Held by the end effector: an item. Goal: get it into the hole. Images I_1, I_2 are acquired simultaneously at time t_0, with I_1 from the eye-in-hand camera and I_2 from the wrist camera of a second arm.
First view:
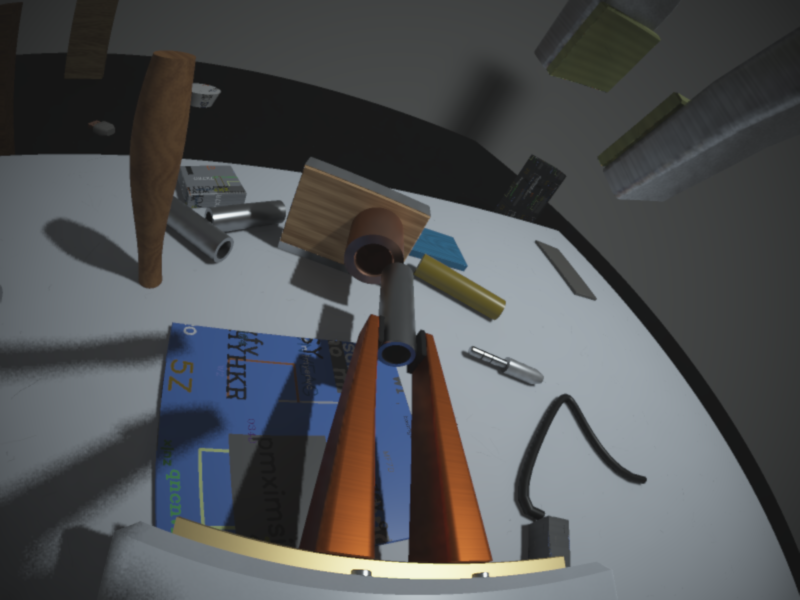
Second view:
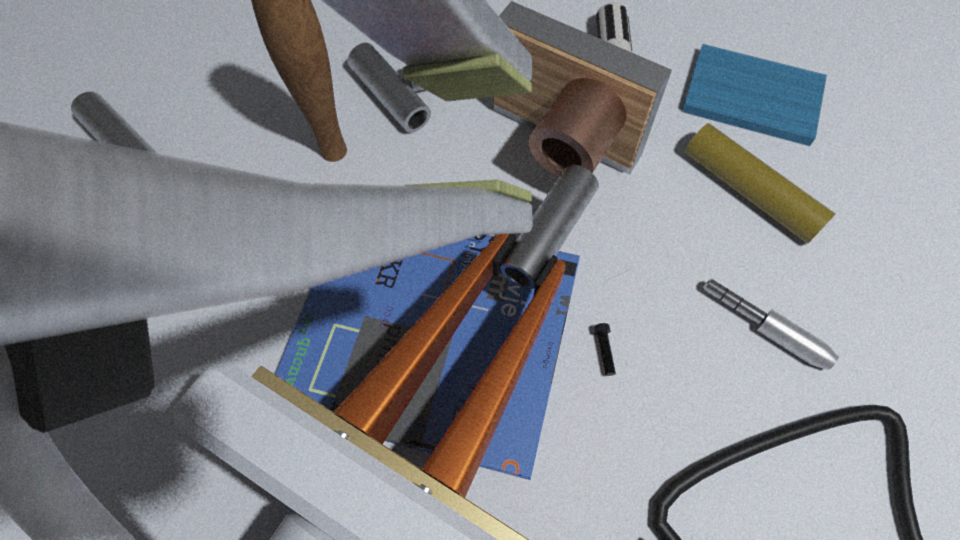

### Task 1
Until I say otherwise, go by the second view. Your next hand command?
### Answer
Move the item 13.5 mm left and 3.6 mm away from the camera. Then slide it straight in.
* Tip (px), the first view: (397, 275)
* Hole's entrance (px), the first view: (373, 260)
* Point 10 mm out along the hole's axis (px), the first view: (372, 271)
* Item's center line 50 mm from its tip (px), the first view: (396, 343)
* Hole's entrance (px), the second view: (560, 155)
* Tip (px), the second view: (581, 178)
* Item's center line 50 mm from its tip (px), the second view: (525, 264)
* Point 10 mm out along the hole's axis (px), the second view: (549, 171)
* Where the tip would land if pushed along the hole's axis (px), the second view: (588, 168)
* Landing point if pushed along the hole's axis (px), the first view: (397, 269)

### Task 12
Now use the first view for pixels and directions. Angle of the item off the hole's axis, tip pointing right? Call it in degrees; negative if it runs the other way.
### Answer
0
